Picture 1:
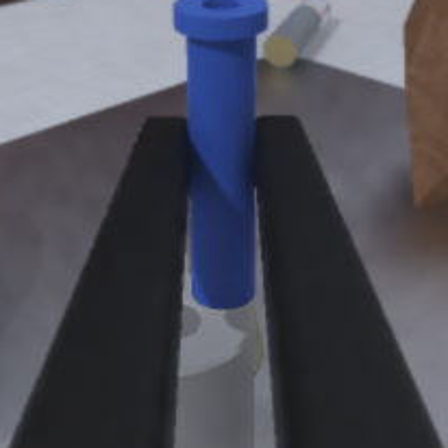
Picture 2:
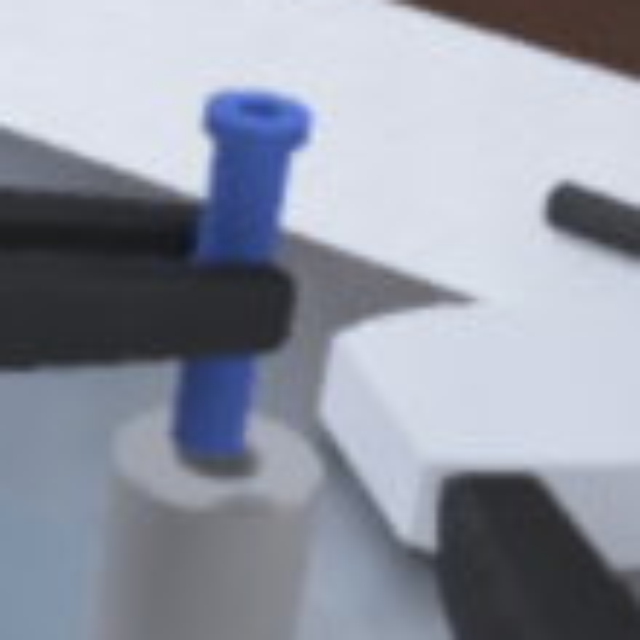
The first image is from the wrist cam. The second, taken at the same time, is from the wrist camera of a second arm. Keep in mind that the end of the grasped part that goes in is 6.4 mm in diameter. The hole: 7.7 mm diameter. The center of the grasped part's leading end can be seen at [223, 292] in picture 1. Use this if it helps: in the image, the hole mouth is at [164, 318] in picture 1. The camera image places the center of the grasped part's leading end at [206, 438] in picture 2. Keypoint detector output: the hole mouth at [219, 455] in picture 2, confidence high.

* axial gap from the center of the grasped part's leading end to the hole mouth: 5.5 mm
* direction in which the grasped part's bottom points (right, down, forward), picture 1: [0.01, 0.93, 0.36]
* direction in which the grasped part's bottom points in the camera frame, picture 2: [-0.10, 0.87, 0.49]
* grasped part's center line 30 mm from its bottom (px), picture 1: [220, 6]
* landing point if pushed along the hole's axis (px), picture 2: [198, 492]
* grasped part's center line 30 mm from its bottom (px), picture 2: [258, 111]
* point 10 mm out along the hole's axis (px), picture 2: [235, 357]
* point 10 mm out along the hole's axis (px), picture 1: [161, 235]
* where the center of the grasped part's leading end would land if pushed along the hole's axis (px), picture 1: [223, 337]

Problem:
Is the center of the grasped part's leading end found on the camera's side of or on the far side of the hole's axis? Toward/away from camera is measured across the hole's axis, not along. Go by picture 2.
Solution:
camera's side

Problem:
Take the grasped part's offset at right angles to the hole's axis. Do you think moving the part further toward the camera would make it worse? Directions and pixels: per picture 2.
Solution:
Yes

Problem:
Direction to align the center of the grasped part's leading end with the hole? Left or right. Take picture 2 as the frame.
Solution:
right

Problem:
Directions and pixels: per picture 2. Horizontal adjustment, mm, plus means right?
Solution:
1.3 mm

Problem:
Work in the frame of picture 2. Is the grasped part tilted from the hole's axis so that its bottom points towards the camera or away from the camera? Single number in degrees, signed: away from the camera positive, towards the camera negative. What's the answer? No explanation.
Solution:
0
